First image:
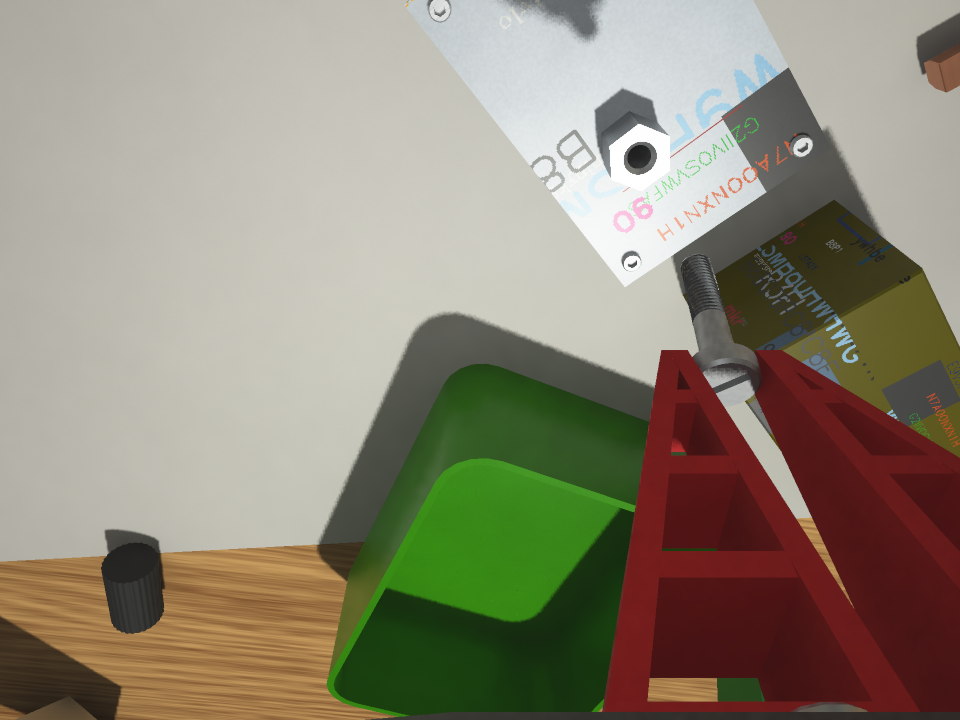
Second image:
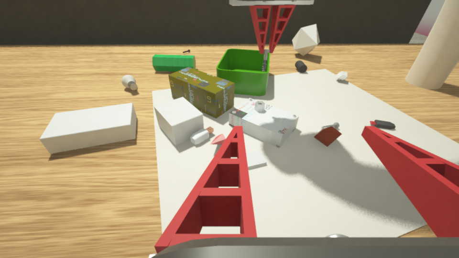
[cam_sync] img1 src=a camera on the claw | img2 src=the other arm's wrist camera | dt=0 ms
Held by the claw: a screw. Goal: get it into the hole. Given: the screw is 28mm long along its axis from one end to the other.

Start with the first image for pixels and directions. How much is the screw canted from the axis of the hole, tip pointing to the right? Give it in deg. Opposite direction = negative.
5

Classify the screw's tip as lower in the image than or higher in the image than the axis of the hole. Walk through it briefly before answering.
Tip at [695, 265], hole at [640, 158]
Gap along the axis ≈ 50.4 mm
Pushed straight in, it lands at [635, 170]
Its miss has a component of 12.5 px toward the bottom of the picture
Scale that way ≈ 4.43 px/mm
Offset = 12.5 / 4.43 = 2.8 mm
=> lower

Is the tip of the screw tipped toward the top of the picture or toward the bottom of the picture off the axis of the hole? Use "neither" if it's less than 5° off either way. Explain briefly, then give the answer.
Tip at [695, 265]
20 mm back along its center line: [716, 347]
If it were straight, that would be at [734, 326]
The difference has a component of 22.8 px toward the bottom of the picture
At about 6.21 px/mm, that's 22.8 / 6.21 = 3.7 mm
Its back end leans asin(3.7 / 20) = 11° that way, so its tip points toward the top of the picture
=> up

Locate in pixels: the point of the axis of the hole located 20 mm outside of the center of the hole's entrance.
[660, 187]

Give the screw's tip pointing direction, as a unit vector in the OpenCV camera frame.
[0.08, -0.69, 0.72]

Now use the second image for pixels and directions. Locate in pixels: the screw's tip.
[263, 70]

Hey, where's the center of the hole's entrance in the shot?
[260, 103]

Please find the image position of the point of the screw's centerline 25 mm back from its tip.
[266, 51]

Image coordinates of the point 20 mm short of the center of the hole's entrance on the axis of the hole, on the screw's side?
[261, 91]

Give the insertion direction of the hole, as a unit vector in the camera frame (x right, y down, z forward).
[-0.02, 0.79, 0.62]

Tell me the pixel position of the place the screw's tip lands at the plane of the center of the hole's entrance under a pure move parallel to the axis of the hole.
[259, 102]

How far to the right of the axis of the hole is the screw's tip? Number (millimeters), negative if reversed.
-0.6

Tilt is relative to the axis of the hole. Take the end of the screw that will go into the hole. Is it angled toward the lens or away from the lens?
Toward the lens

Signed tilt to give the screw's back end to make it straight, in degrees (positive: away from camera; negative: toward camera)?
-12°
